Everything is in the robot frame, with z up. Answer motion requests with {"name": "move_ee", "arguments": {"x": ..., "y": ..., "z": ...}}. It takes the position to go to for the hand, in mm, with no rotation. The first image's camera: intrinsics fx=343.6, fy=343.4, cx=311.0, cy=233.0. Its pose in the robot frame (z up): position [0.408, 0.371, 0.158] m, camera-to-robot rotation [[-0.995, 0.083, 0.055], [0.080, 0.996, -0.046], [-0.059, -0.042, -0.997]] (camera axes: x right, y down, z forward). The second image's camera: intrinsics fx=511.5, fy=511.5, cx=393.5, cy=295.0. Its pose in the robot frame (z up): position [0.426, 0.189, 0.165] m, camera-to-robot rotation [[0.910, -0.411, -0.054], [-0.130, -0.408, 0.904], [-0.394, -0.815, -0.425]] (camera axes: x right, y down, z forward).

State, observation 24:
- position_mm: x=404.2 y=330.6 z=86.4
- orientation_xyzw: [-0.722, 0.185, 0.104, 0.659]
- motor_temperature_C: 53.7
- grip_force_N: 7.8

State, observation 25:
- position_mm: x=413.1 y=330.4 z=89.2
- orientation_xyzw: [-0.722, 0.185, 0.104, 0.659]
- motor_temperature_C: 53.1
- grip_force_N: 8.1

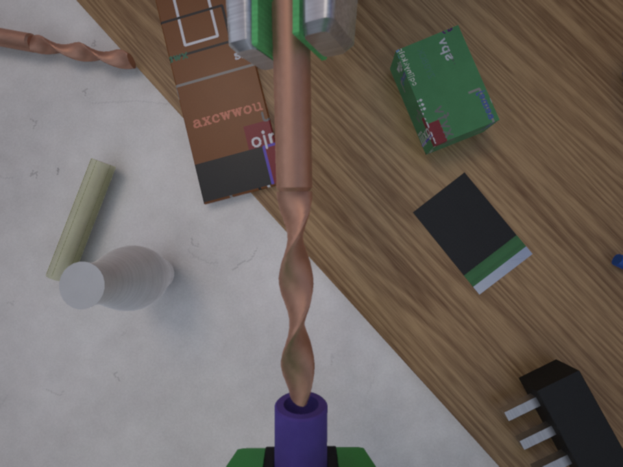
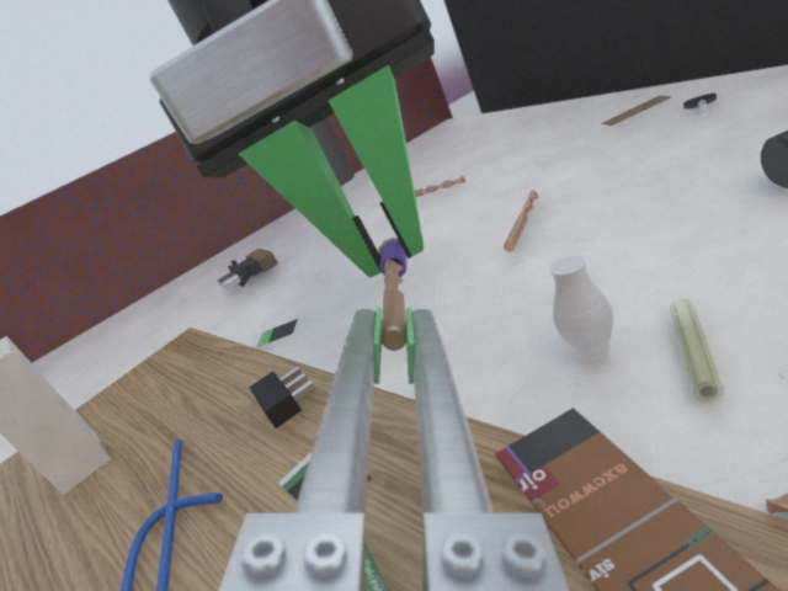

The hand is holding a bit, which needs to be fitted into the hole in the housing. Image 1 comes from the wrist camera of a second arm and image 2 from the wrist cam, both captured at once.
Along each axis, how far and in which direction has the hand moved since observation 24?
x=8.9 y=-0.2 z=2.8
